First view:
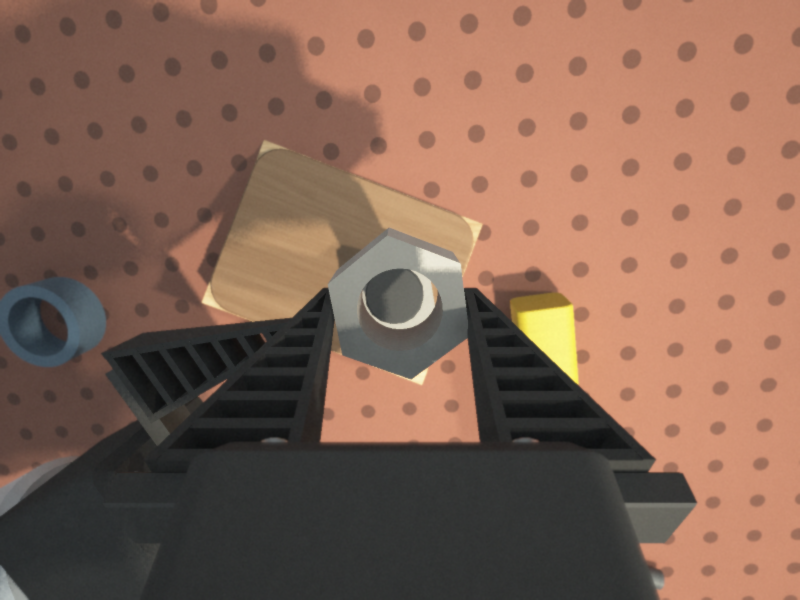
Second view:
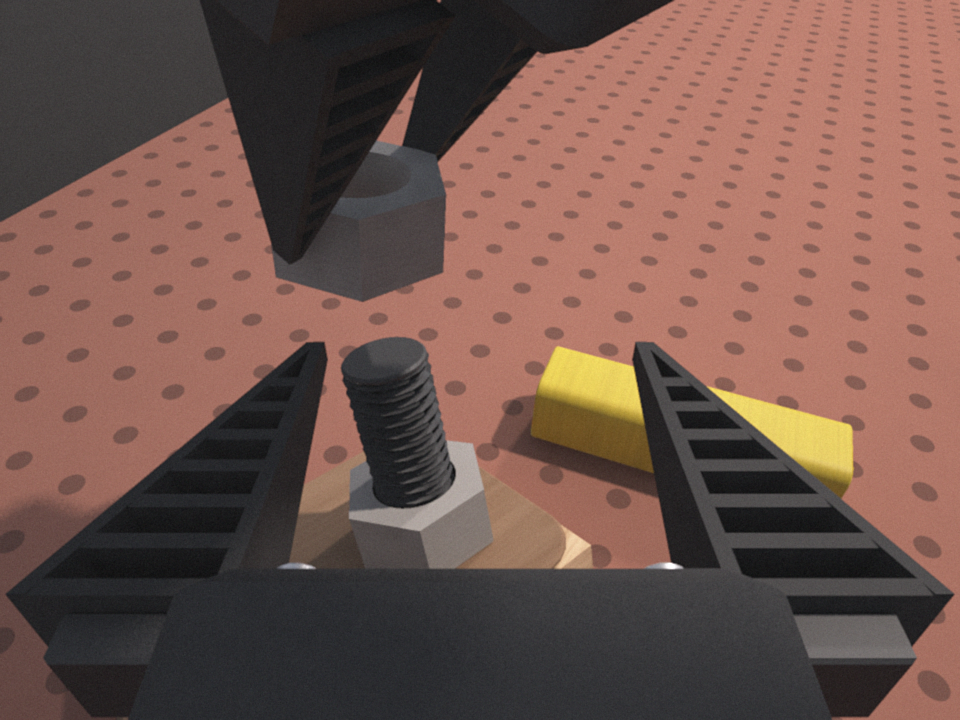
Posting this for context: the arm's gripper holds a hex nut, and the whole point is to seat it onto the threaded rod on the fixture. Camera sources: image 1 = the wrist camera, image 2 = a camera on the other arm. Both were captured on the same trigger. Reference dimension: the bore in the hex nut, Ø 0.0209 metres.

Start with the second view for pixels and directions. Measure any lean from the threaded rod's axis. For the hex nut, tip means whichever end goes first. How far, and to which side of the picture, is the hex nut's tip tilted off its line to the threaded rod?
10° to the left

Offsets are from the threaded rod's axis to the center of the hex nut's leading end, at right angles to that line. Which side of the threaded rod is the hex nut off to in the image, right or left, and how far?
Right, 0.7 mm

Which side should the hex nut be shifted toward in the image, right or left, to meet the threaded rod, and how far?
Left, 0.7 mm

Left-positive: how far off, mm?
-0.7 mm

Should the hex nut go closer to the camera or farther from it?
Closer

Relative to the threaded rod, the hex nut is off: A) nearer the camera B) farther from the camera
B

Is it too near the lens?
No

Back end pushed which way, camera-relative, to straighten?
Away from the camera.

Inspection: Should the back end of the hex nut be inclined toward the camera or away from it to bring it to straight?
The back end should be inclined 12° away from the camera.

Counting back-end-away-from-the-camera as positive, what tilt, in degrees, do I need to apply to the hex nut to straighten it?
12 degrees
